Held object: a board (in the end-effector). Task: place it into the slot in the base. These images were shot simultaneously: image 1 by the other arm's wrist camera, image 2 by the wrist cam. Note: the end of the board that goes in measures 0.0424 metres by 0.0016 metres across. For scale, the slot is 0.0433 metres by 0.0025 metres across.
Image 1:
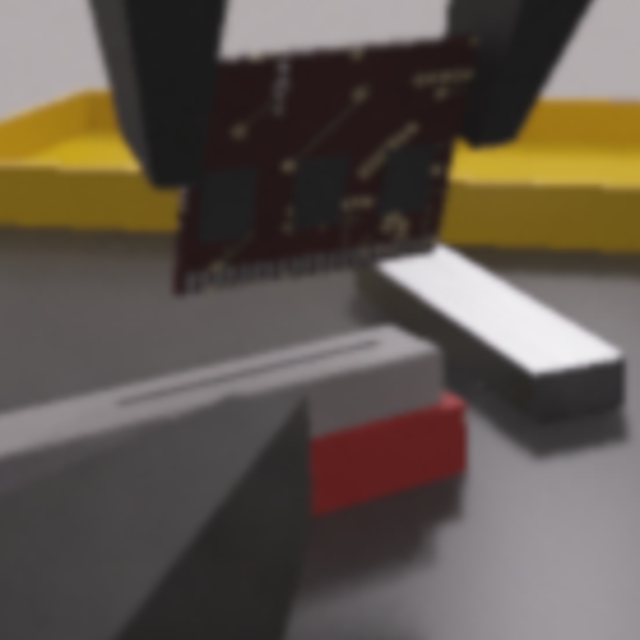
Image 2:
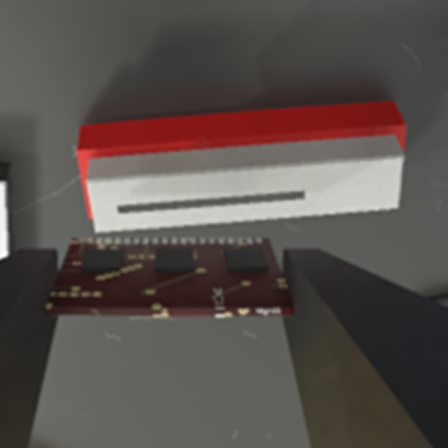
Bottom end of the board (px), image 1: (308, 273)
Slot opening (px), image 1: (254, 371)
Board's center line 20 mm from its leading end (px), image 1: (323, 161)
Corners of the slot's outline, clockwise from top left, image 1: (113, 401), (374, 339), (383, 343), (121, 406)
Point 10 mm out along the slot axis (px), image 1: (249, 307)
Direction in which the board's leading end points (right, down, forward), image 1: [-0.17, 0.81, 0.56]
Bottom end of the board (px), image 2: (170, 241)
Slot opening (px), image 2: (211, 202)
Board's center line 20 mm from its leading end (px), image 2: (170, 273)
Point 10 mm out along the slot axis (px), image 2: (214, 230)
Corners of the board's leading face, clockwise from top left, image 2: (73, 237), (267, 237), (267, 244), (73, 244)
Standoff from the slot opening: 14 mm
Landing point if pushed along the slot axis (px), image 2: (169, 202)
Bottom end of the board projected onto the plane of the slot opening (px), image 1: (313, 359)
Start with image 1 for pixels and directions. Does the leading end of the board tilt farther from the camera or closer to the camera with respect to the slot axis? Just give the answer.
Farther
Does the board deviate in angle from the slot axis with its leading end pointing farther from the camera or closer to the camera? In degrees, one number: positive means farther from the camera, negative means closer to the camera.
20
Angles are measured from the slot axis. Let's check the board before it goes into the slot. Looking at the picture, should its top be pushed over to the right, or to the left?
Left
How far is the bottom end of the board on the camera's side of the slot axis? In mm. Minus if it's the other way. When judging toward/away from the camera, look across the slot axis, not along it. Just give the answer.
-4
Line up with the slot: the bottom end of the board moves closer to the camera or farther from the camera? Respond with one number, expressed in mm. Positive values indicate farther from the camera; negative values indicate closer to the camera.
-4
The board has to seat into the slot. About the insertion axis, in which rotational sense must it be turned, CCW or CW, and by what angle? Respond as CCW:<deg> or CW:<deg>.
CCW:5
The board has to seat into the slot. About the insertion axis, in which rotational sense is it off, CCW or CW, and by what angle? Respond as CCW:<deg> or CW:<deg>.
CW:5
